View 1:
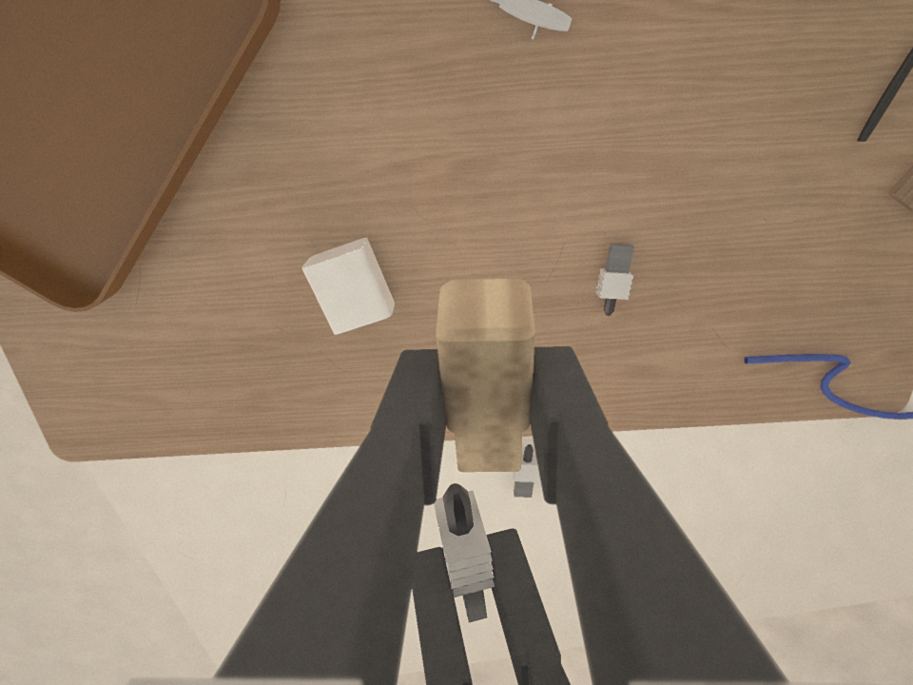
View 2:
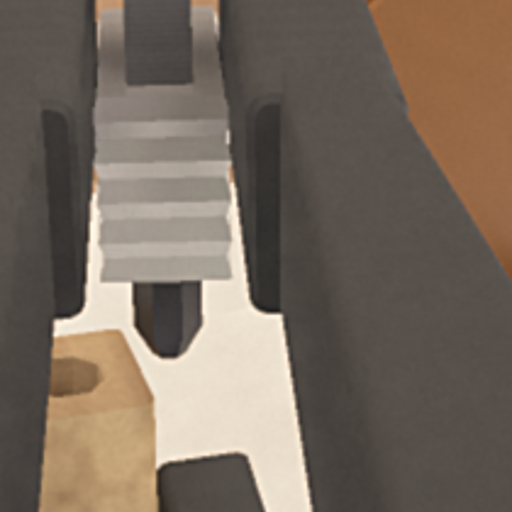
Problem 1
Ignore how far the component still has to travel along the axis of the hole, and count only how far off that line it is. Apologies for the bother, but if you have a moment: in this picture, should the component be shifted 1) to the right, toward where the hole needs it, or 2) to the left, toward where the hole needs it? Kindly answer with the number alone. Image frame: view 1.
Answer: 1

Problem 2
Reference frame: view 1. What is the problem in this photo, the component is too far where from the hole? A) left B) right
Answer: A

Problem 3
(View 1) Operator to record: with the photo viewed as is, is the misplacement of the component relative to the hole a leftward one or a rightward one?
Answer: Leftward

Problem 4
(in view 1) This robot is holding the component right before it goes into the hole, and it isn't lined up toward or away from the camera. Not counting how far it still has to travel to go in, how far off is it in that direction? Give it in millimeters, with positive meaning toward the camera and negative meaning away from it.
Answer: +7 mm

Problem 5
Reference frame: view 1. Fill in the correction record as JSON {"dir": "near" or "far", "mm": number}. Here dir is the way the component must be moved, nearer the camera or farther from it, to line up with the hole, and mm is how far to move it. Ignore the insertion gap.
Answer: {"dir": "far", "mm": 7}

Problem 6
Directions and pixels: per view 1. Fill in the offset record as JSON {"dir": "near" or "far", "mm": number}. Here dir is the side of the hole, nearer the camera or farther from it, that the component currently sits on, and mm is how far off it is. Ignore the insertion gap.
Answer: {"dir": "near", "mm": 7}

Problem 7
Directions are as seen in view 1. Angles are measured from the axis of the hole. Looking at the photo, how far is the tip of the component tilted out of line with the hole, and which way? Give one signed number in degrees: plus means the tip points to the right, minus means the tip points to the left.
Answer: -2.5°

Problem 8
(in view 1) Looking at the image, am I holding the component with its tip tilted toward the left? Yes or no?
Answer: Yes

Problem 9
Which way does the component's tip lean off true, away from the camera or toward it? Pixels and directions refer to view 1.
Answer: Away
